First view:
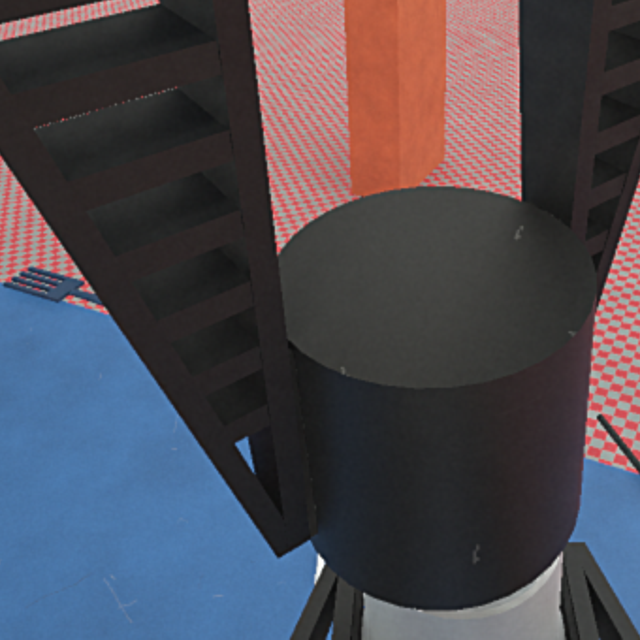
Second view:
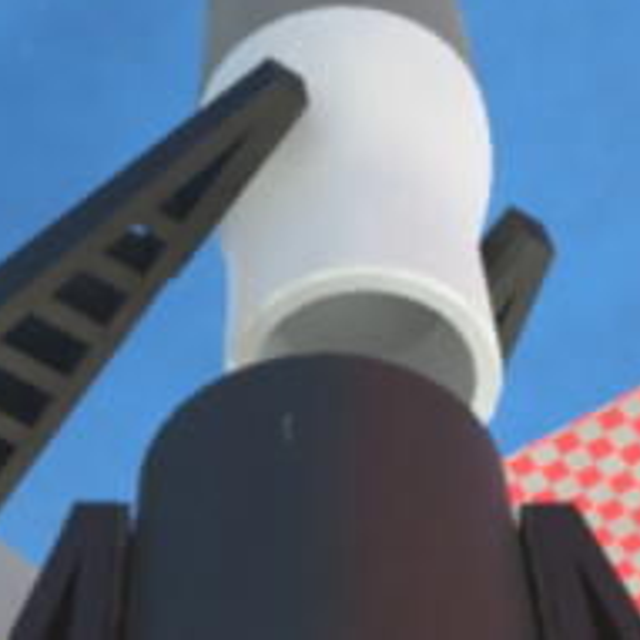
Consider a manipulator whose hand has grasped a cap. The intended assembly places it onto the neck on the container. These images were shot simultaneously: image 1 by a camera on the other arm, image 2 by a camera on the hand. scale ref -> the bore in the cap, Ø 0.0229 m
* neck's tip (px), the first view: [459, 517]
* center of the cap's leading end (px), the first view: [438, 479]
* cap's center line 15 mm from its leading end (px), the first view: [434, 365]
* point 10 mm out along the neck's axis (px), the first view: [458, 451]
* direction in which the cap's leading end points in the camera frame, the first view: [0.04, 0.88, 0.47]
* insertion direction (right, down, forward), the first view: [0.04, 0.88, 0.47]
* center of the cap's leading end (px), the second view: [321, 497]
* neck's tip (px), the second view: [363, 382]
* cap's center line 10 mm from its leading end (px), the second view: [327, 615]
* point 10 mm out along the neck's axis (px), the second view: [372, 481]
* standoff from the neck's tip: 10 mm
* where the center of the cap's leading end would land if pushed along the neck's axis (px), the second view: [317, 398]
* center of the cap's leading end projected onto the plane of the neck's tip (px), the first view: [441, 546]

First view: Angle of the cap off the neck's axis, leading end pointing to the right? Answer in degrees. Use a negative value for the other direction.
0.0

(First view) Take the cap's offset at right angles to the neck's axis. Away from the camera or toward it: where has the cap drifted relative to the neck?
Toward it

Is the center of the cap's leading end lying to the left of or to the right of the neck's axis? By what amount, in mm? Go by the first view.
left, 2 mm

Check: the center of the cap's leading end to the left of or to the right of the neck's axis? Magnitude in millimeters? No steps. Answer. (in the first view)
left, 2 mm
